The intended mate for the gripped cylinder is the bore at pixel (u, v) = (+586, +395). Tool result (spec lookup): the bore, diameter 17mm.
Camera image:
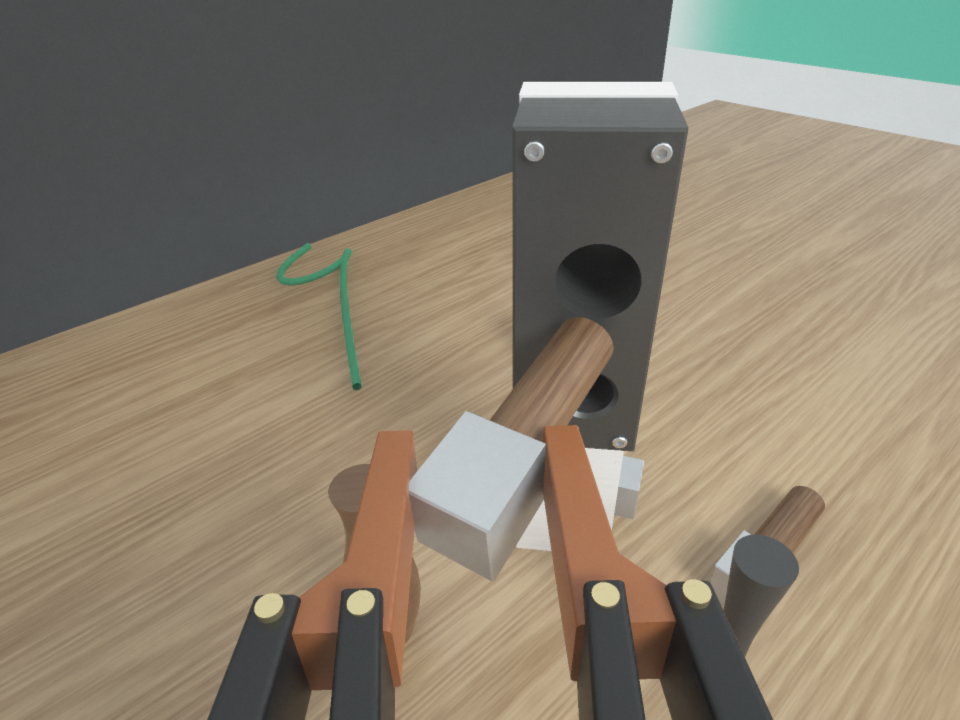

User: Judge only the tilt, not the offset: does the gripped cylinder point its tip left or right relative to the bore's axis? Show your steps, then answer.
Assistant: Tip at (585, 341)
50 mm back along its center line: (498, 465)
If it were straight, that would be at (585, 470)
The difference has a component of 89.0 px left
At about 4.37 px/mm, that's 89.0 / 4.37 = 20.4 mm
Its tail end leans asin(20.4 / 50) = 24° that way, so its tip points right
=> Right

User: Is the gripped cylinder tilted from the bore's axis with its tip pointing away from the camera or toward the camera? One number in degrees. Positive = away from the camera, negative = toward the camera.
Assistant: -5

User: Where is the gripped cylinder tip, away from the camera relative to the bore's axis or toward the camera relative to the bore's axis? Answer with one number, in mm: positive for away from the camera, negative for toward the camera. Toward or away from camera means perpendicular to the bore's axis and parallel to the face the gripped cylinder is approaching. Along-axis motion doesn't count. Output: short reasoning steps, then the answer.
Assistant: Tip at (585, 341), bore at (586, 395)
Gap along the axis ≈ 5.4 mm
Pushed straight in, it lands at (585, 330)
Its miss has a component of 64.8 px toward the camera
Scale that way ≈ 2.61 px/mm
Offset = 64.8 / 2.61 = 24.8 mm
=> -24.8

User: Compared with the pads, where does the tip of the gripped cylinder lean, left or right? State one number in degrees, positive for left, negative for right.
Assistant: -33
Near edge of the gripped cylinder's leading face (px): (584, 318)
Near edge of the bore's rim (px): (586, 374)
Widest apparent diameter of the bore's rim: 54 px
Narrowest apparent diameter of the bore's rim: 41 px
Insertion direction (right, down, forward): [0.14, -0.60, 0.79]
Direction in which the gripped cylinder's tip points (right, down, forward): [0.52, -0.61, 0.60]
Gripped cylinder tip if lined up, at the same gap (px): (586, 406)
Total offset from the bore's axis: 24.8 mm
